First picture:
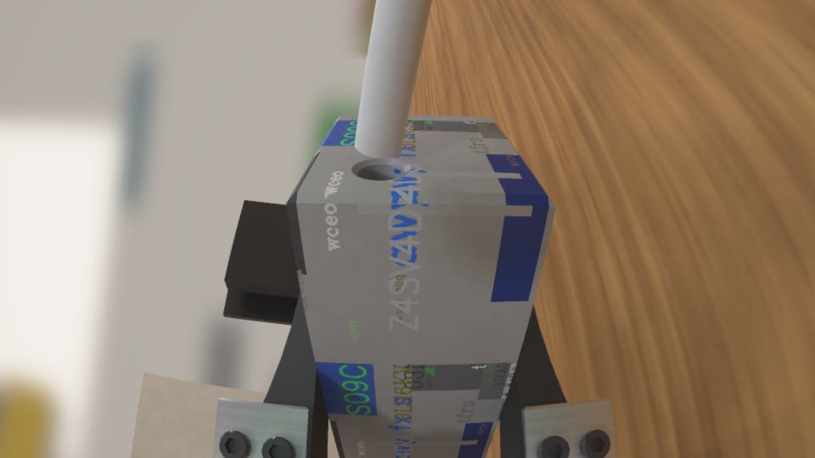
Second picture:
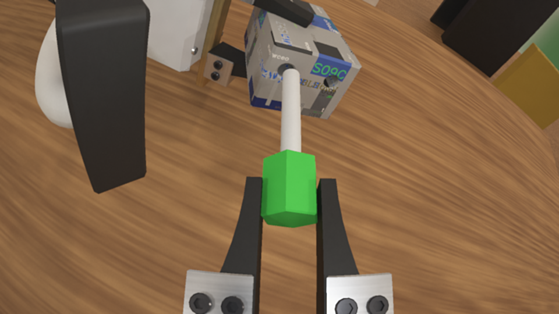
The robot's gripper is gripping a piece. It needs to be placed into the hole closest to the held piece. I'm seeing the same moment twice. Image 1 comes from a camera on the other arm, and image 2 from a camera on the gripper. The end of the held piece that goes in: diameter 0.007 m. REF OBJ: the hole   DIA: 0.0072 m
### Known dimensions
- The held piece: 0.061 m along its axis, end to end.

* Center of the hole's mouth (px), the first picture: (381, 168)
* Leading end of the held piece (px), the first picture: (378, 147)
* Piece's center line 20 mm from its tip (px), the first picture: (401, 12)
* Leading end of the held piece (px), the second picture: (291, 75)
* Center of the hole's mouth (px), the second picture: (285, 71)
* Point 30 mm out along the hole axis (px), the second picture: (299, 121)
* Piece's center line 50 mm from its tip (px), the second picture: (290, 185)
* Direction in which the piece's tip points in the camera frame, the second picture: [0.03, -0.86, 0.51]
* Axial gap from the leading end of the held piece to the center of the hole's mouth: 3 mm
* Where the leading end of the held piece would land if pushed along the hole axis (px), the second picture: (290, 71)
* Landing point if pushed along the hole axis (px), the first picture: (378, 164)

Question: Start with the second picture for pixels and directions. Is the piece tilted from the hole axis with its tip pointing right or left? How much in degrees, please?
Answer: Right, 11.0 degrees

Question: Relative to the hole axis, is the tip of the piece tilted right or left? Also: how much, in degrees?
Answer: Right, 11.0 degrees

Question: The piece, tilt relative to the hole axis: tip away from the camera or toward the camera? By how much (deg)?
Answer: Toward, 4.3 degrees

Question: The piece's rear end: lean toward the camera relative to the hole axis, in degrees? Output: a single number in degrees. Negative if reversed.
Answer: -4.3

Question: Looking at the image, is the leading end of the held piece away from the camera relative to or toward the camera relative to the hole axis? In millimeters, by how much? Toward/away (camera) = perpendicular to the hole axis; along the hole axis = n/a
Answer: 0 mm

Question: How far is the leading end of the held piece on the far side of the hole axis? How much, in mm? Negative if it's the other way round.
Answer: 0

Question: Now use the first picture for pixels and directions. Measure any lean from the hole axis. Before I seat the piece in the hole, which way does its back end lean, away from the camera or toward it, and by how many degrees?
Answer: Toward the camera, by 7.4 degrees.
